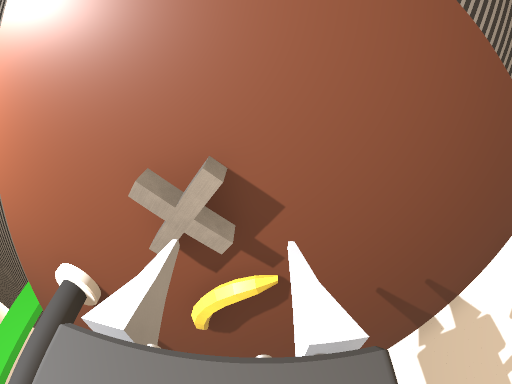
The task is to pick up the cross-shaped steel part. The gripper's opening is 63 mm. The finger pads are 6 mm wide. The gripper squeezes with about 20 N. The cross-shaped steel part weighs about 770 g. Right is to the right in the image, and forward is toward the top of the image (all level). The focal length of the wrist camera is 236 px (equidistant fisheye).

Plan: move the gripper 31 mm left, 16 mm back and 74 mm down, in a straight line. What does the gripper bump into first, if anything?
The cross-shaped steel part

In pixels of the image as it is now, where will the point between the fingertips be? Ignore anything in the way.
[206, 199]

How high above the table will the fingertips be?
14 mm

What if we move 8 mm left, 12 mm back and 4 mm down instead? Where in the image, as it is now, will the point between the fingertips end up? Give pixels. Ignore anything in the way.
[221, 254]

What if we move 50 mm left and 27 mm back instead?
[162, 270]

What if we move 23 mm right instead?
[272, 244]

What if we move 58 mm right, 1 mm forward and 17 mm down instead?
[326, 224]
